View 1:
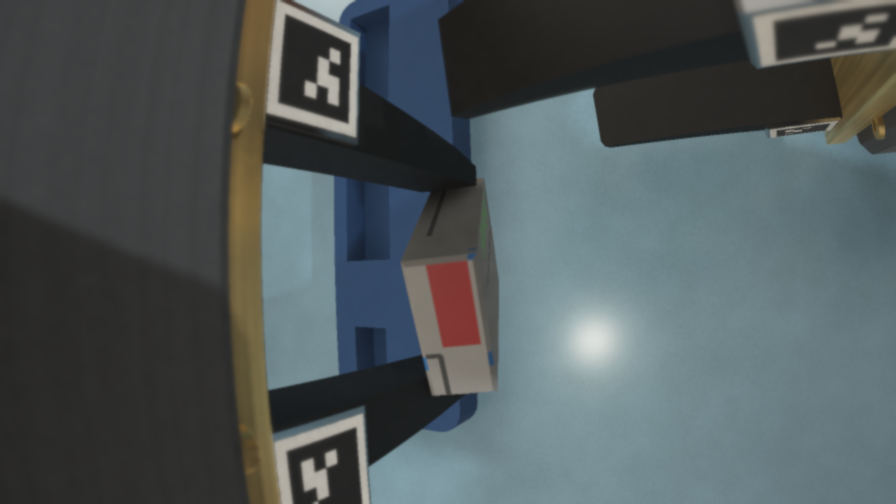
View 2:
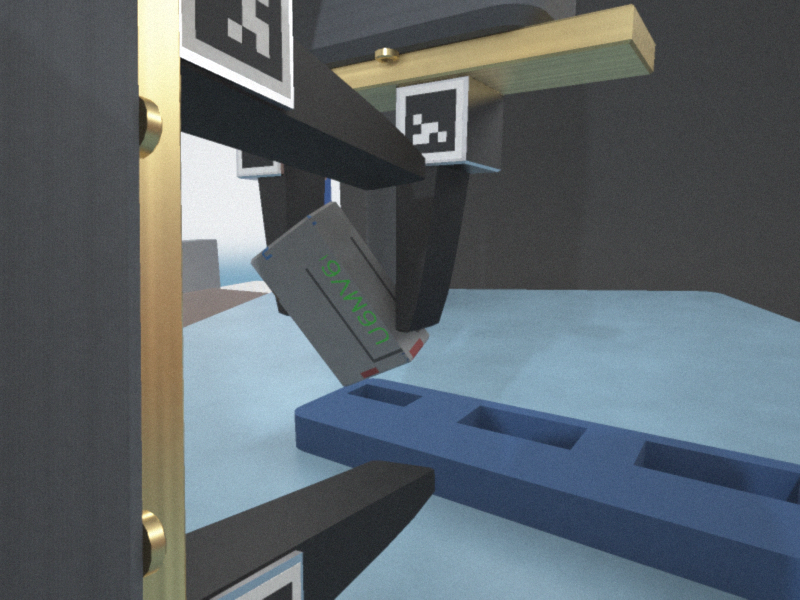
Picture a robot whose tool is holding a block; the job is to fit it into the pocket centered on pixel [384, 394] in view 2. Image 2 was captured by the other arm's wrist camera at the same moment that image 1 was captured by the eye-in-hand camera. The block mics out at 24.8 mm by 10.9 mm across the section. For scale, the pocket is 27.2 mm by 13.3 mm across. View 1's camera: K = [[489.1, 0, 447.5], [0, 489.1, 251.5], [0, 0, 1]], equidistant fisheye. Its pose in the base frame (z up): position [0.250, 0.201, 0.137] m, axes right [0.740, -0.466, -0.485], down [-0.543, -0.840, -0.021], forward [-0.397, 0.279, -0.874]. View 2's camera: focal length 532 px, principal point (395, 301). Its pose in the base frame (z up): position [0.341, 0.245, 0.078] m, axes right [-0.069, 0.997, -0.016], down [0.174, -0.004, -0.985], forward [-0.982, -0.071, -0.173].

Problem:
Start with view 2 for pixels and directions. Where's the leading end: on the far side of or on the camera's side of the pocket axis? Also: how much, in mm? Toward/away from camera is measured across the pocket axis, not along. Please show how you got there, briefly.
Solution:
View 2: leading end at (386, 363), pocket at (384, 394)
View 1: leading end at (467, 233), pocket at (371, 366)
Let g be the gap along the axis, d the offset away from view 2's camera, and s the offset to the right in view 2
s ≈ 0.9 mm
In view 2 it looks 7.7 mm out along the axis: 0.94 g + 0.34 d = 7.7
In view 1 it looks -28.3 mm out along the axis: 0.64 g + 0.73 d + 0.25 s = -28.3
Solving: g = 32.7 mm, d = -67.7 mm
=> camera's side, 67.7 mm

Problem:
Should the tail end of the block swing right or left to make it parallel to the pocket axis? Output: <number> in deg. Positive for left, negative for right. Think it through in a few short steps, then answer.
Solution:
Leading end at (386, 363)
30 mm back along its center line: (316, 266)
If it were straight, that would be at (384, 244)
The difference has a component of 68.7 px left
At about 4.13 px/mm, that's 68.7 / 4.13 = 16.6 mm
Its tail end leans asin(16.6 / 30) = 34° that way, so its leading end points right
=> -34

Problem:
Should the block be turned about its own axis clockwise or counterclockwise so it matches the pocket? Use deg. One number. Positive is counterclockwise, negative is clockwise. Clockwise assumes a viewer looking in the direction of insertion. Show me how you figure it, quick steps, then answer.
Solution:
Across its leading end, its midline runs from (377, 374) to (395, 353)
Matched to the pocket, that would run from (377, 374) to (395, 353)
So it's rolled about 0°
=> 0

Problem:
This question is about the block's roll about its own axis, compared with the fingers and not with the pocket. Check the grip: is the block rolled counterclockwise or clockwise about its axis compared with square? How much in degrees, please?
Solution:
counterclockwise, 5°

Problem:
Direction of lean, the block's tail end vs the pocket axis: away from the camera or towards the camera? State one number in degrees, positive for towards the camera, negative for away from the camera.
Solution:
1

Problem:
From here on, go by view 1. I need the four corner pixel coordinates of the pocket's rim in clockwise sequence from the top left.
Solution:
(354, 326), (385, 328), (389, 407), (358, 402)

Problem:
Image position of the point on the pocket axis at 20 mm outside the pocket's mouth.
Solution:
(332, 377)

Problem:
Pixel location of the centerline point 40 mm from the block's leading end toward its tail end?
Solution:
(452, 331)

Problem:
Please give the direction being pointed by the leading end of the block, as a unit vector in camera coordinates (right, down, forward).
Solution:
[0.09, -0.41, 0.91]

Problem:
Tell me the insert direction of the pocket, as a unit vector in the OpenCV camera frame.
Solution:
[0.48, 0.02, 0.87]

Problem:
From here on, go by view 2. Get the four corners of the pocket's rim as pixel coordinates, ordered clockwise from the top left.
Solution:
(346, 393), (367, 384), (423, 396), (404, 407)

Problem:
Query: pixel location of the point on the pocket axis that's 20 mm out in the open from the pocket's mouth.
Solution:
(383, 344)

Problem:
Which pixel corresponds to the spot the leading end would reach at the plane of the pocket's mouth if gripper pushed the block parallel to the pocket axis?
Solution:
(389, 483)

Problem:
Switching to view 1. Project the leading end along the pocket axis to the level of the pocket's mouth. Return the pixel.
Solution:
(519, 239)

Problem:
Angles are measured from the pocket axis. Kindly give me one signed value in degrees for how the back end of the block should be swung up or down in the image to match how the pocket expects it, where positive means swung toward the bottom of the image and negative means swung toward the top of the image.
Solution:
-29°
